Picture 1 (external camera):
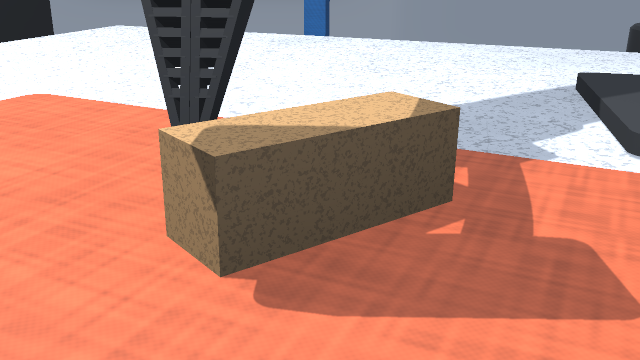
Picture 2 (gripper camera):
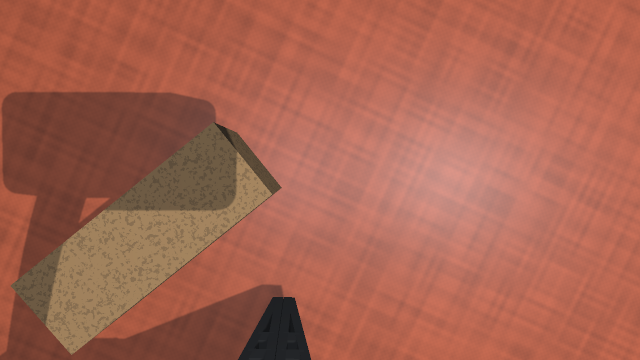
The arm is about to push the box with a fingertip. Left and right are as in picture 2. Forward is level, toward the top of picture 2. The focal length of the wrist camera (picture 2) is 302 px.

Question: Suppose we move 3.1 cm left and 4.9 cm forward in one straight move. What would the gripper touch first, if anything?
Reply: The box
